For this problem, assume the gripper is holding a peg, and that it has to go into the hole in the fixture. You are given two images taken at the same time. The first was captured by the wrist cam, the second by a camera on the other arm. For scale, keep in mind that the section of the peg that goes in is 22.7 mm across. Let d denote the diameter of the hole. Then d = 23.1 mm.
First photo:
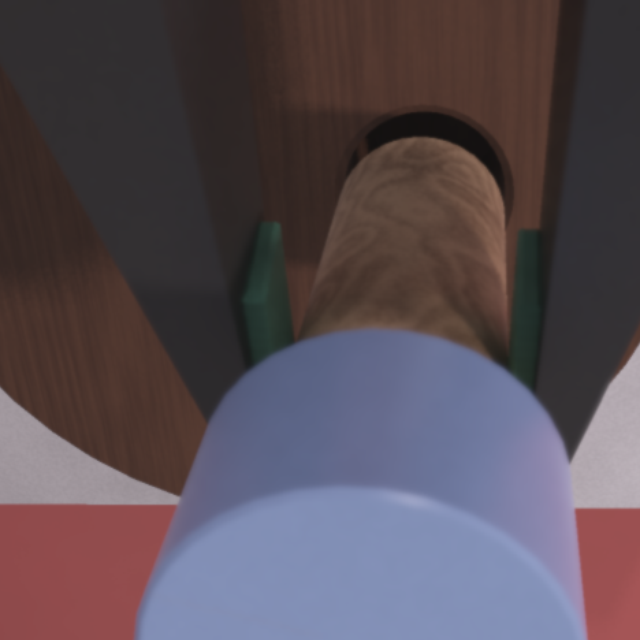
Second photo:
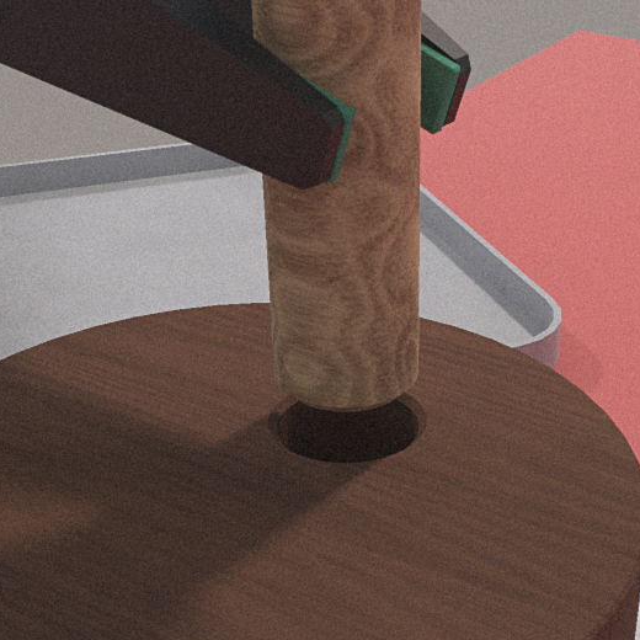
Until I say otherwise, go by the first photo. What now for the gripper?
It's lined up and straight, so slide it straight in.
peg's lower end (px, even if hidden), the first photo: [421, 214]
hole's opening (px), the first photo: [423, 195]
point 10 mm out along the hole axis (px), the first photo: [420, 222]
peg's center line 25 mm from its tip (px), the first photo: [410, 293]
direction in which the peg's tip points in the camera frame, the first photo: [0.07, -0.57, 0.82]
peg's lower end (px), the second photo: [347, 381]
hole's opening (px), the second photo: [347, 419]
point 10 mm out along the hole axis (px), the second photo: [346, 365]
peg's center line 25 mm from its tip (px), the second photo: [343, 236]
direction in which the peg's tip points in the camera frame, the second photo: [-0.04, 0.84, 0.54]
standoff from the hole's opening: 7.1 mm
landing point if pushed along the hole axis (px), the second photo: [348, 419]
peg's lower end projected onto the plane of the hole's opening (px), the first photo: [423, 196]
